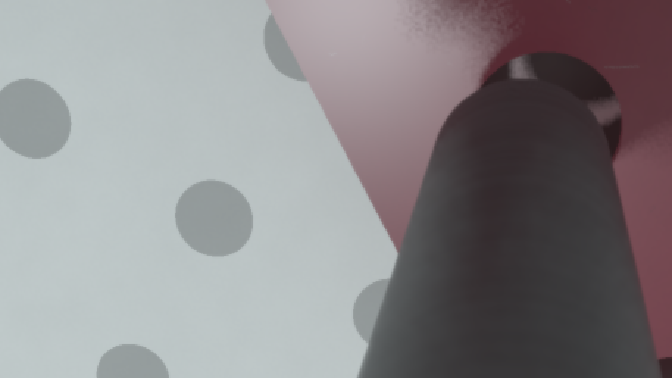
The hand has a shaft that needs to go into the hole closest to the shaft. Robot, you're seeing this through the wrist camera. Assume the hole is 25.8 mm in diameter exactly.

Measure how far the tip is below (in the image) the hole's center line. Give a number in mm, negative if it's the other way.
-1.4
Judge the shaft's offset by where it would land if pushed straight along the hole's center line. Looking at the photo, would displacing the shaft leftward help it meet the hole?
No
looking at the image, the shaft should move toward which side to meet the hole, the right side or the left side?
the right side
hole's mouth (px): [544, 129]
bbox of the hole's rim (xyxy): [467, 52, 622, 203]
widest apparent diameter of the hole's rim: 155 px
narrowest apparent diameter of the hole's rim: 150 px
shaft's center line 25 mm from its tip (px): [518, 211]
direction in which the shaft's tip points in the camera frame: [0.11, -0.35, 0.93]
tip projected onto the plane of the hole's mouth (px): [522, 121]
